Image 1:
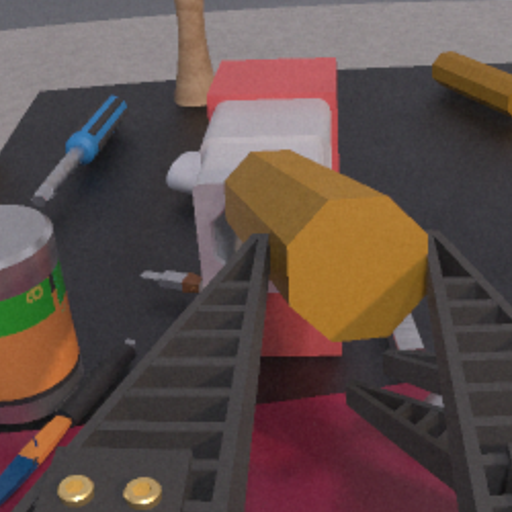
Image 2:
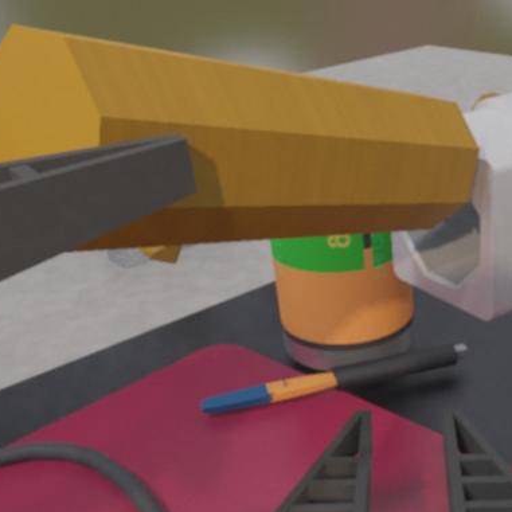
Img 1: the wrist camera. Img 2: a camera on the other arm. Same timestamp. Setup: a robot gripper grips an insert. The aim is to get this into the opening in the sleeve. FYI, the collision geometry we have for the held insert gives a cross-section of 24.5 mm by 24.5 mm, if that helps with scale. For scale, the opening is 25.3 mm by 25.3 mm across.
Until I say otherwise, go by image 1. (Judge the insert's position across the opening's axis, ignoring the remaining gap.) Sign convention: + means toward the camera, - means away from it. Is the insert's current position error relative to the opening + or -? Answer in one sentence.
The error is +.

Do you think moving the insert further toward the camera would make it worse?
Yes

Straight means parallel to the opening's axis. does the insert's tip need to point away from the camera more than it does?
no

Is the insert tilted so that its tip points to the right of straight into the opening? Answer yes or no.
no

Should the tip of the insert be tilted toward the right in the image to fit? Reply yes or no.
yes

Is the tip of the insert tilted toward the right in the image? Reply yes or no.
no

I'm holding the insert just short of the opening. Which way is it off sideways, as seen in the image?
Right.

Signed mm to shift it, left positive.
1.3 mm
